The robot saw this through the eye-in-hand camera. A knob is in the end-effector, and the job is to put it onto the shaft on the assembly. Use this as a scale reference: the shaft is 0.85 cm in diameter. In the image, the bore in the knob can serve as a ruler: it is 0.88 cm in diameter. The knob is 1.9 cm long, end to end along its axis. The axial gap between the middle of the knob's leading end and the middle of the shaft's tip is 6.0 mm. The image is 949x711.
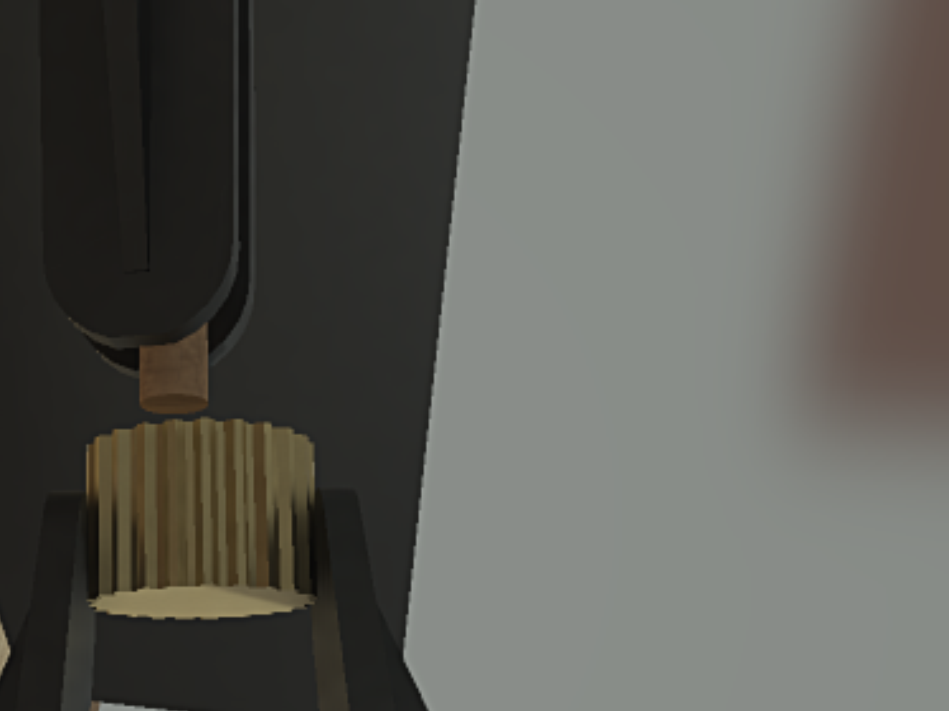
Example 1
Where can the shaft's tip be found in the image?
(174, 404)

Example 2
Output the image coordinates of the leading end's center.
(199, 450)

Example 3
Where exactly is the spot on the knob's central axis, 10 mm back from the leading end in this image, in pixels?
(201, 530)

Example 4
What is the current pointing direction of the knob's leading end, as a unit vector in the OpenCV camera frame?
[-0.02, -0.98, 0.21]

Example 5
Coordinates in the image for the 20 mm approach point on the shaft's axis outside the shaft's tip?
(176, 564)

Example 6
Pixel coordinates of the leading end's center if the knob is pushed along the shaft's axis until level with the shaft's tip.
(199, 404)

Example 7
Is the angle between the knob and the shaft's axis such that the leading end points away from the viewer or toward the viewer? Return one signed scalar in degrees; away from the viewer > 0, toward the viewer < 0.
0.1
